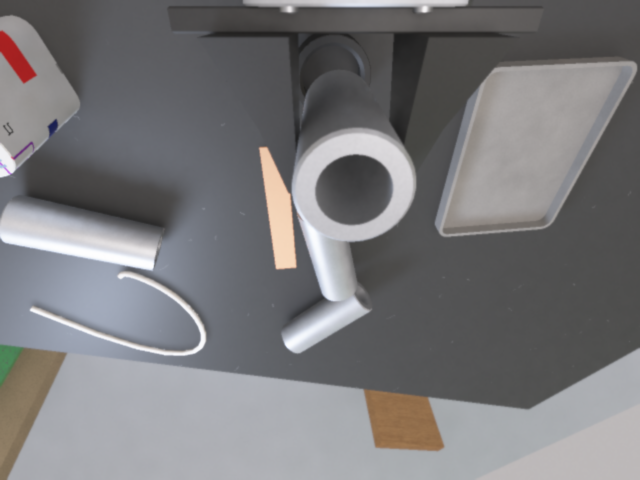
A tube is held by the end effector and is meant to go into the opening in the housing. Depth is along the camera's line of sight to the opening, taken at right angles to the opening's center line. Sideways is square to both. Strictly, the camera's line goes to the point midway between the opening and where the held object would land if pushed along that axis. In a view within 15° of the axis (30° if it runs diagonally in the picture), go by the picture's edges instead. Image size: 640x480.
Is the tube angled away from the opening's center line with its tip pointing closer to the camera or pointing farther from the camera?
Farther

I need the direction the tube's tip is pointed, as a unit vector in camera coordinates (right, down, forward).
[0.00, -0.57, 0.82]

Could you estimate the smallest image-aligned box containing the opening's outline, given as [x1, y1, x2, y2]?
[303, 46, 361, 108]

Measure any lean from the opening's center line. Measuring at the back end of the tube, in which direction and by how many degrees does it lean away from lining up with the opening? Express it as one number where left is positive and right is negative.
+2.4°

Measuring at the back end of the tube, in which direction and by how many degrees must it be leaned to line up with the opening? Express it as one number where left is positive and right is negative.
-2.4°

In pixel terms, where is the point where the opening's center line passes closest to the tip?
(343, 107)

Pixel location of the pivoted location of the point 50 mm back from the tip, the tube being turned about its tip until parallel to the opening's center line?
(357, 157)

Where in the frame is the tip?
(338, 107)

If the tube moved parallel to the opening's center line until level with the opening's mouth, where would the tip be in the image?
(327, 79)
